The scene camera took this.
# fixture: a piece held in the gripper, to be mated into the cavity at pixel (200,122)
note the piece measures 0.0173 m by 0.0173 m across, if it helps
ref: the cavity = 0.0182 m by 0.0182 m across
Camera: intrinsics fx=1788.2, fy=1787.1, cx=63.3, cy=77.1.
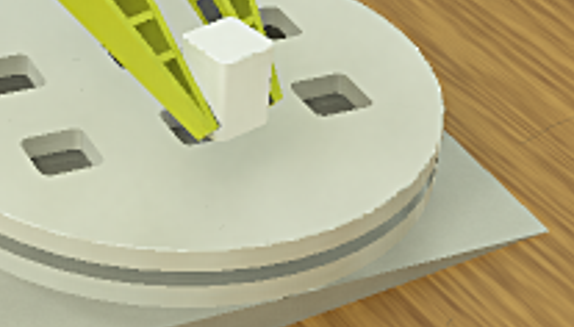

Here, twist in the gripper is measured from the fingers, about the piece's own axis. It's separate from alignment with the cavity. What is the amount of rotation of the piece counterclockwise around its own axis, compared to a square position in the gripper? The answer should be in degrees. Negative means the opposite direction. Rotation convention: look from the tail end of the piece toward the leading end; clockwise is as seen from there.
-4
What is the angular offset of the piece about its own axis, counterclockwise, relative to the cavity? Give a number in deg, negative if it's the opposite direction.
14
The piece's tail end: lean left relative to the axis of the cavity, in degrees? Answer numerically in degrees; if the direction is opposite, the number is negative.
0
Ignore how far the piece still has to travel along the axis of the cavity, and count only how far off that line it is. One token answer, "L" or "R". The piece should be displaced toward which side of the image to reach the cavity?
L
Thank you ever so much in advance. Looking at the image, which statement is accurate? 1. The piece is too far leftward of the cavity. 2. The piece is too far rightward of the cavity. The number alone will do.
2
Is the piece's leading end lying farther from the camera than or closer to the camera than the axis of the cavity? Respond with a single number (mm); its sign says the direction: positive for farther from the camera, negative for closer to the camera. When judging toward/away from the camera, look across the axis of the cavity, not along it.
-24.0
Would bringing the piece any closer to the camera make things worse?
Yes
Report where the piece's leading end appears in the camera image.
[222, 117]
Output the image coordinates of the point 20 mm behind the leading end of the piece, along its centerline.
[227, 50]
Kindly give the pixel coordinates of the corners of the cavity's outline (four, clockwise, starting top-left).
[155, 111], [215, 98], [245, 133], [184, 146]
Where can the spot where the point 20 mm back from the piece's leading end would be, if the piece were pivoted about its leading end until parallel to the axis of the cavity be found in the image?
[228, 50]
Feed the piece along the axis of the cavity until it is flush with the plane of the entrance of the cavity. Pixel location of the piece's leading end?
[217, 174]
